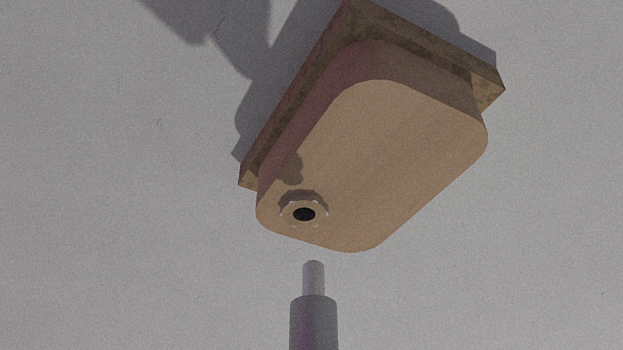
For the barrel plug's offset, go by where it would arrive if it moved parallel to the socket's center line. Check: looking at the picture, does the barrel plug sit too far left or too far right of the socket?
Too far right
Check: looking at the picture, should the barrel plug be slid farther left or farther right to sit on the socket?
Farther left
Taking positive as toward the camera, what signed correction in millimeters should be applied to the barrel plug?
-1 mm
